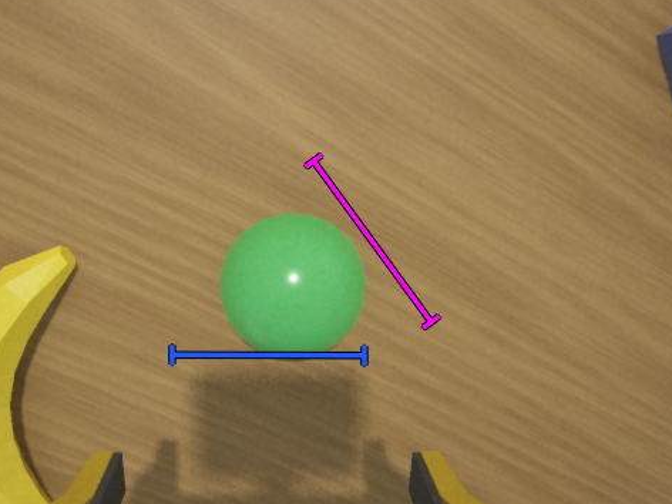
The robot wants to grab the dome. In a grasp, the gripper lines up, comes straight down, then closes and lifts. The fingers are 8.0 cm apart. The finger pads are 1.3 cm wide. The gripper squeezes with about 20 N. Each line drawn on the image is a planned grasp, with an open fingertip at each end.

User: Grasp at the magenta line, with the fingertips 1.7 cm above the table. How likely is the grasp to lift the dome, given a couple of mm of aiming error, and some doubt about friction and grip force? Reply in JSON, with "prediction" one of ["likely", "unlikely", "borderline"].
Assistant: {"prediction": "unlikely"}
